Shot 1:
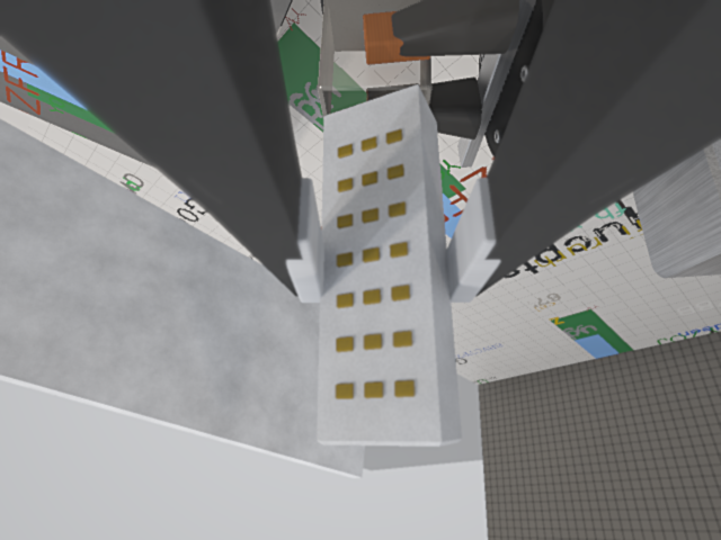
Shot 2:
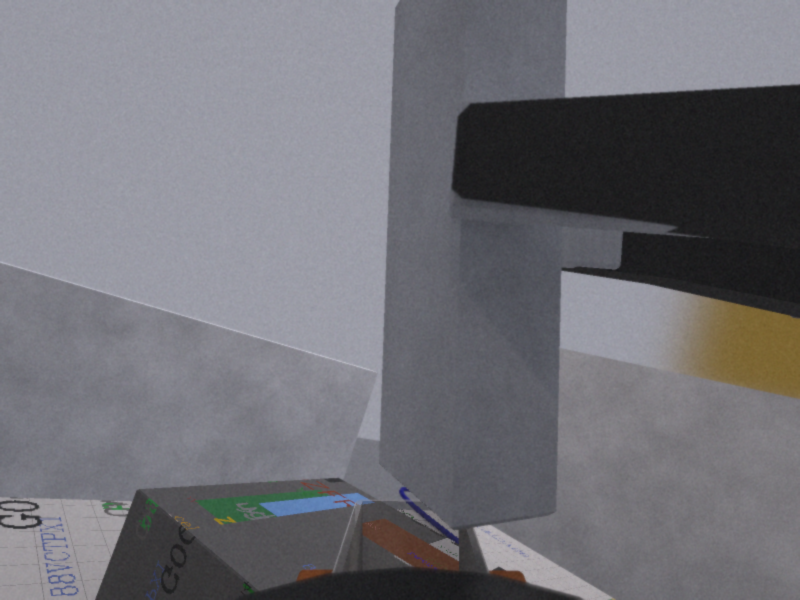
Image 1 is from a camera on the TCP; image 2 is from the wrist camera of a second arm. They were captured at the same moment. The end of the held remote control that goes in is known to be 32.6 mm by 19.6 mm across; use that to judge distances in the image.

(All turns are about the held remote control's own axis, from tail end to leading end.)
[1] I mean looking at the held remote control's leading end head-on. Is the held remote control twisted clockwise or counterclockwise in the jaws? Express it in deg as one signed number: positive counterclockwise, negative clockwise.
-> -26

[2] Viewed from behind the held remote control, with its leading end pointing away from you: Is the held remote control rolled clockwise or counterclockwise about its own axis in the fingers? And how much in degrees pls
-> 26° counterclockwise

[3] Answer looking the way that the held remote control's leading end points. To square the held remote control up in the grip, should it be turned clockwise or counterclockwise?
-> clockwise

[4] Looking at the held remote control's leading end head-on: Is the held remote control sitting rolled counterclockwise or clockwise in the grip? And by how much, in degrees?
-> 26° clockwise
